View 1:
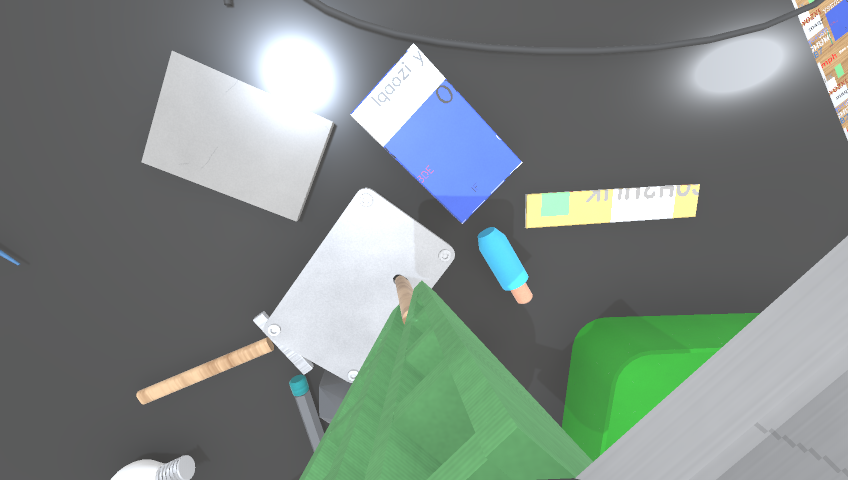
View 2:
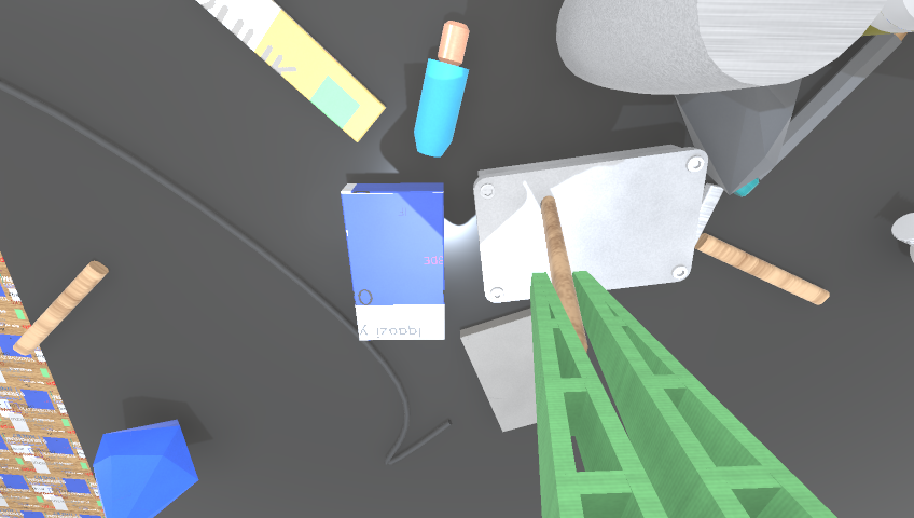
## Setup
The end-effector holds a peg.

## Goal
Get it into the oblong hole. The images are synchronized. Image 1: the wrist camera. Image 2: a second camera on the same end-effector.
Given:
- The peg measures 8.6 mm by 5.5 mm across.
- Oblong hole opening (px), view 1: (400, 281)
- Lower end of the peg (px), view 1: (402, 282)
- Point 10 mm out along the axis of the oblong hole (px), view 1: (402, 288)
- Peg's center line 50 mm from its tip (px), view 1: (409, 302)
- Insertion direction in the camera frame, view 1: [-0.10, -0.24, 0.97]
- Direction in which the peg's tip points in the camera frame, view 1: [-0.08, -0.04, 1.00]
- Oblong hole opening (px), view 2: (547, 206)
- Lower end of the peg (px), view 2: (548, 205)
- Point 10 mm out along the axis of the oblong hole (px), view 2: (553, 214)
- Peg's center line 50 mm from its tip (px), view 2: (561, 278)
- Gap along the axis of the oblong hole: 0.9 mm
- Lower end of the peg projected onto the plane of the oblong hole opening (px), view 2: (547, 204)
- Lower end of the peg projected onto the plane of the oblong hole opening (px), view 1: (402, 282)
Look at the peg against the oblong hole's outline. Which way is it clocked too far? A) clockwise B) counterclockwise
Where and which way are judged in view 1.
A
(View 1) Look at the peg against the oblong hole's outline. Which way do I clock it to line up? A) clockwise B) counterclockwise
B
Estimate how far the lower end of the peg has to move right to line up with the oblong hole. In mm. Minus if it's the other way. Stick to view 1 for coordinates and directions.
-0.7
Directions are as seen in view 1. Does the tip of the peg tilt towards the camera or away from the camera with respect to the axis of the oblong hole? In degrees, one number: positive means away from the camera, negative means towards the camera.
12
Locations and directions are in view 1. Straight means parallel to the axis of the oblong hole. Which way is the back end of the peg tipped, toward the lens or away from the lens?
Toward the lens
